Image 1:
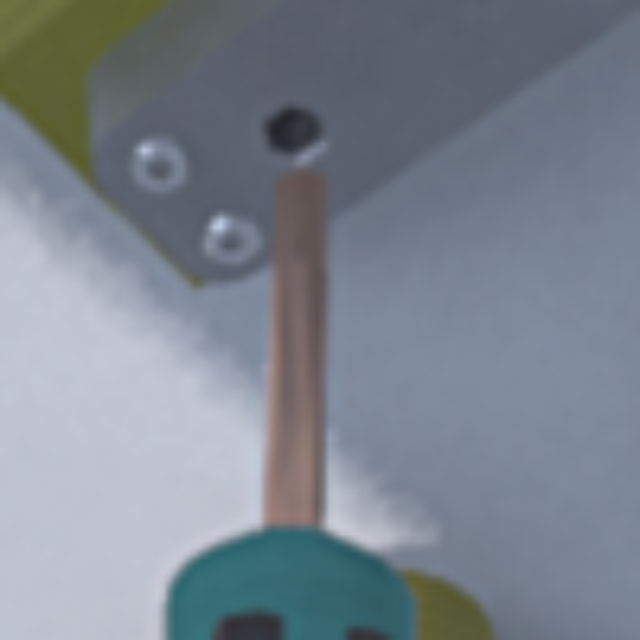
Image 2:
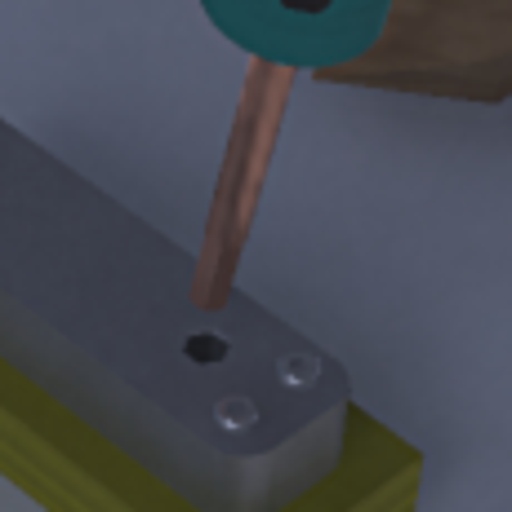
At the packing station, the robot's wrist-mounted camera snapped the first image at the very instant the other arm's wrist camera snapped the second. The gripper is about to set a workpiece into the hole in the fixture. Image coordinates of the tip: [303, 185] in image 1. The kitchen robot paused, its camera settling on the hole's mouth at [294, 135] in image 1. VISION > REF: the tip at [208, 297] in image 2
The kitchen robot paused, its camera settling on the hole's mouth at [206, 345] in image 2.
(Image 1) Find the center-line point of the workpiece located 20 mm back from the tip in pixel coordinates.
[297, 380]

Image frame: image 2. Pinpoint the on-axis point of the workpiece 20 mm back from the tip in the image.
[246, 160]

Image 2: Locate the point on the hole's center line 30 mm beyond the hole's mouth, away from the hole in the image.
[218, 114]

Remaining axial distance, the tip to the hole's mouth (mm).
6.7 mm

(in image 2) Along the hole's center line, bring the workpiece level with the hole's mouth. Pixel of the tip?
[205, 345]

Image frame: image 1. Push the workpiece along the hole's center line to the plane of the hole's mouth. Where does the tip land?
[294, 134]

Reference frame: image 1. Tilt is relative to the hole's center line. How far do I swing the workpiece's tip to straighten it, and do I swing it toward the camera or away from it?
6°, away from the camera

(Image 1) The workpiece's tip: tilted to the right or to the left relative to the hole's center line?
Right

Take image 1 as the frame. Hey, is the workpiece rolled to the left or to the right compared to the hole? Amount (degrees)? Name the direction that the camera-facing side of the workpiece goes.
Left, 3°

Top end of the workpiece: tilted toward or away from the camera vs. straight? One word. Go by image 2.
toward

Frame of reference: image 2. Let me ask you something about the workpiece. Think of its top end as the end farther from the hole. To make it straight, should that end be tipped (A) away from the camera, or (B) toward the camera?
A
